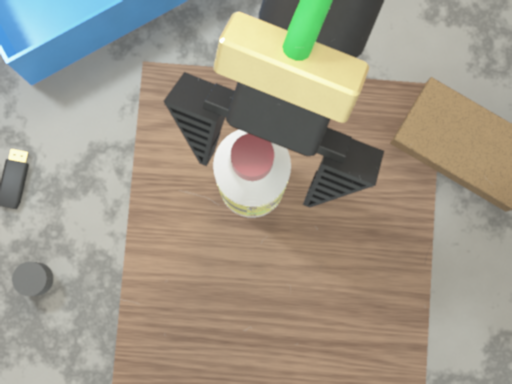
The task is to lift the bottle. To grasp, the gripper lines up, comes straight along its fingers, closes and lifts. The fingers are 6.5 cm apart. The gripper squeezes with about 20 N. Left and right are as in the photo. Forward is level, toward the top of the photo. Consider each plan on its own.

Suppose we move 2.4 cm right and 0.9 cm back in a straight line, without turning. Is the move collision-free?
No.

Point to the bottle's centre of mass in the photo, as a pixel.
(252, 174)

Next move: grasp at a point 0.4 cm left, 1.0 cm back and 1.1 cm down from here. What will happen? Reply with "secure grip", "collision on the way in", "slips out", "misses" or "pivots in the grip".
secure grip
